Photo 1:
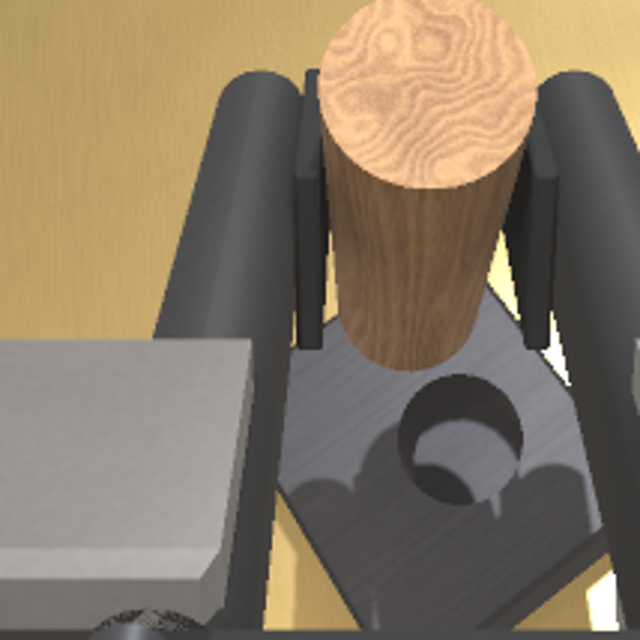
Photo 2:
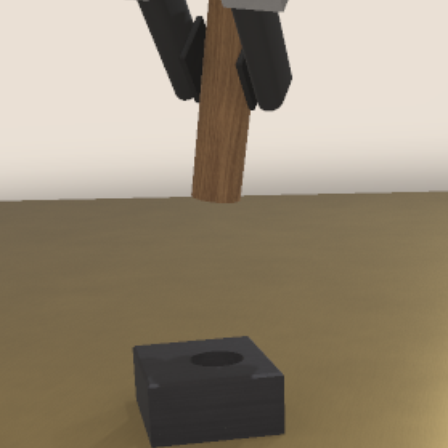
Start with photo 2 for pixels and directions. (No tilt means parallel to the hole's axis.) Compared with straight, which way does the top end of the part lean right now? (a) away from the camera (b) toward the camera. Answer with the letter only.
b
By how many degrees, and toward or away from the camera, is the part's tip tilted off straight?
6 degrees, away from the camera.
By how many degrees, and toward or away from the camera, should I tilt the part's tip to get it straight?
6 degrees, toward the camera.
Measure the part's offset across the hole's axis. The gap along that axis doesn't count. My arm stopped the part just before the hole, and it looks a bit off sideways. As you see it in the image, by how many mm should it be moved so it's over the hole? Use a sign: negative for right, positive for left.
+2.0 mm
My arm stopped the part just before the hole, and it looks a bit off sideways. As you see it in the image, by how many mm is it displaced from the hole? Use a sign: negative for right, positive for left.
-2.0 mm
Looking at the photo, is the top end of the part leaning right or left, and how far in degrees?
Right, 8°
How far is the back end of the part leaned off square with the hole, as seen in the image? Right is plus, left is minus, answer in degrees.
8°
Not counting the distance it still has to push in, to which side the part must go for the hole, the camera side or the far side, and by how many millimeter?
To the camera side, 4.8 mm.
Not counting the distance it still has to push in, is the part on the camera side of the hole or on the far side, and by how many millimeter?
On the far side, 4.8 mm.
